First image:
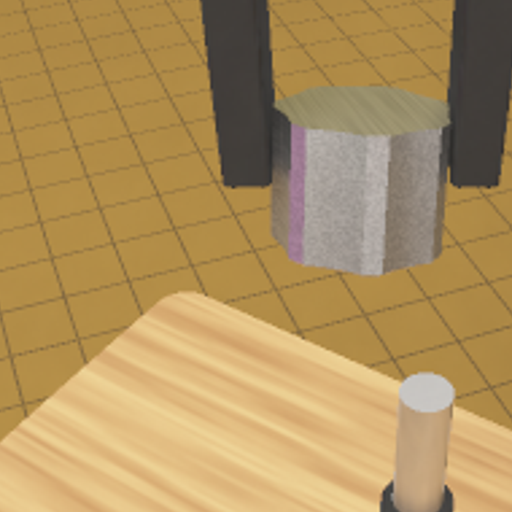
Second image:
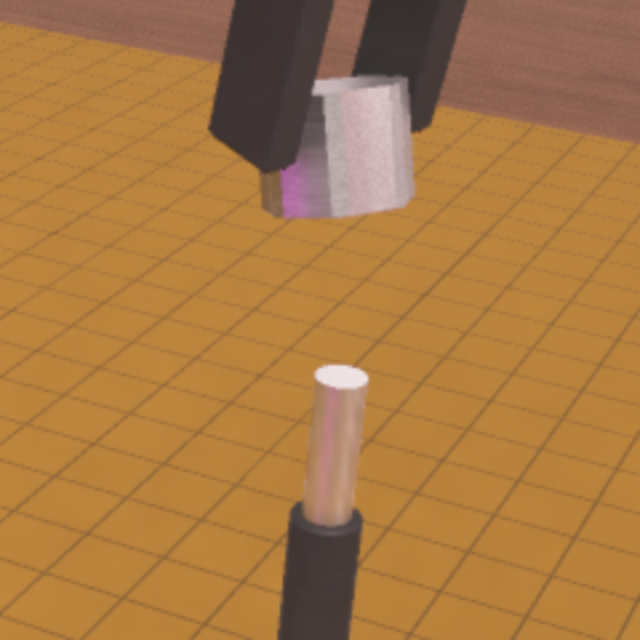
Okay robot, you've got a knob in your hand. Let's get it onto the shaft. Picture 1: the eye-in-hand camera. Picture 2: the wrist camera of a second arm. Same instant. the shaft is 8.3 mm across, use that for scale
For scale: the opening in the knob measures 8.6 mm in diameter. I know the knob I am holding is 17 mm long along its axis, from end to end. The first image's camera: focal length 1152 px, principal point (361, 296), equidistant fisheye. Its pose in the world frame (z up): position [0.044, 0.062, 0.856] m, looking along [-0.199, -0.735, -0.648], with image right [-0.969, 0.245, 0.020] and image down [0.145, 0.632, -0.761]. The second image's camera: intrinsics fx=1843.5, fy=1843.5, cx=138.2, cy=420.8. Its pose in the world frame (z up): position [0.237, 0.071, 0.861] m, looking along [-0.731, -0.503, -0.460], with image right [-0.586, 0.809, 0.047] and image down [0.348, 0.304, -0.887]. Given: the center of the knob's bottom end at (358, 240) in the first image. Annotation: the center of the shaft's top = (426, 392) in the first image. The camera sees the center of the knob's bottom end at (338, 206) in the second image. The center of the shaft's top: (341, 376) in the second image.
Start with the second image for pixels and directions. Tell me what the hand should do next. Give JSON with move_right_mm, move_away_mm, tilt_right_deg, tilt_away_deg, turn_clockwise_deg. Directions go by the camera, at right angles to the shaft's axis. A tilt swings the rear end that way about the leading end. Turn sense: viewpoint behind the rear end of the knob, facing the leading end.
{"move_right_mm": 3.2, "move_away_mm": 11.7, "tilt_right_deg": 10, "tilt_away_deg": -11, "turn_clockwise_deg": 0}

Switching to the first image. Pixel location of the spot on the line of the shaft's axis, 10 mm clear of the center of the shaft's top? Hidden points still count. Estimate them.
(430, 343)

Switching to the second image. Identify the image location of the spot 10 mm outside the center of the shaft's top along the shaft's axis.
(347, 319)

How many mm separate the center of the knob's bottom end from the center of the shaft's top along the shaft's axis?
32.7 mm

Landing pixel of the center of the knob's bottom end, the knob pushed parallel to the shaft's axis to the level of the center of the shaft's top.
(317, 407)

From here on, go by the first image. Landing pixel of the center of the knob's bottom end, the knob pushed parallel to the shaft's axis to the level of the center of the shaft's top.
(354, 418)

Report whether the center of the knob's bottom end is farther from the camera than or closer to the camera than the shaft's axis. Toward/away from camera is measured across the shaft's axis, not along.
Closer

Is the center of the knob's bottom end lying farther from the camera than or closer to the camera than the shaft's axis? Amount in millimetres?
6.1 mm closer

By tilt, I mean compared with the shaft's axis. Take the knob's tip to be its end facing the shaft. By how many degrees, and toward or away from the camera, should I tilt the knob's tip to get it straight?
15 degrees, away from the camera.
